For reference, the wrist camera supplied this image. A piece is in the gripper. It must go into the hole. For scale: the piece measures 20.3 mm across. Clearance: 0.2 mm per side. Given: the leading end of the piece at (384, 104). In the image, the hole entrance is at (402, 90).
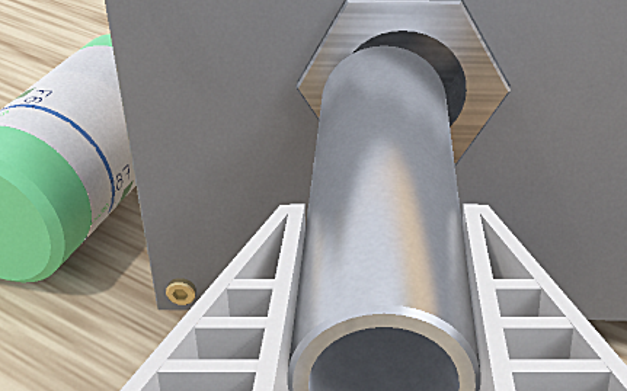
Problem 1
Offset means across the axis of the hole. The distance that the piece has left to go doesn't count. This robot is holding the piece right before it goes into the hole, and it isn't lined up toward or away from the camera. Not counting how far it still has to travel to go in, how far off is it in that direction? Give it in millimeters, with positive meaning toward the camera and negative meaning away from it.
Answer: -2 mm
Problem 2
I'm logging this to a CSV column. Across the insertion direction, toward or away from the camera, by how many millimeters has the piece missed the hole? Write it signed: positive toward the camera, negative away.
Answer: -2
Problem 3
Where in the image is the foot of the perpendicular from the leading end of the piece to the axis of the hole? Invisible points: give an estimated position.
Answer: (402, 92)
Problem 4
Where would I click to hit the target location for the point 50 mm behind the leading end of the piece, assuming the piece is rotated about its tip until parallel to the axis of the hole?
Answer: (368, 296)
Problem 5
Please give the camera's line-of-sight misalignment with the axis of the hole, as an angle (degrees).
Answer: 27 degrees
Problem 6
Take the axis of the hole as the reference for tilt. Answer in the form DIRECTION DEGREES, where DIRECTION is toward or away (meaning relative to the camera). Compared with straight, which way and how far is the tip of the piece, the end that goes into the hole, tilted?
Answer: away 3
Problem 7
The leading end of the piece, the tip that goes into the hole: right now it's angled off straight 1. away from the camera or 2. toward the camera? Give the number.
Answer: 1
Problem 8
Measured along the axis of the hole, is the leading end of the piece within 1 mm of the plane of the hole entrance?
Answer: yes
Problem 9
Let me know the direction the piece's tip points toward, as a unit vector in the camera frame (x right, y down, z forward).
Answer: [0.00, -0.54, 0.84]
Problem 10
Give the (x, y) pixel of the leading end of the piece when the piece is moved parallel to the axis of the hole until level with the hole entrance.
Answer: (384, 102)
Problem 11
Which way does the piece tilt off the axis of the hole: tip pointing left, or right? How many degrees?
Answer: left, 2 degrees
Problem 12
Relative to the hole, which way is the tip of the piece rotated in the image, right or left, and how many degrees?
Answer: Left, 2 degrees
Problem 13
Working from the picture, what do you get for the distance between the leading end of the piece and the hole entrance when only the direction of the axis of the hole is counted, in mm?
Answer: 1 mm
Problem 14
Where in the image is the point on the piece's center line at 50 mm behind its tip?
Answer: (384, 280)
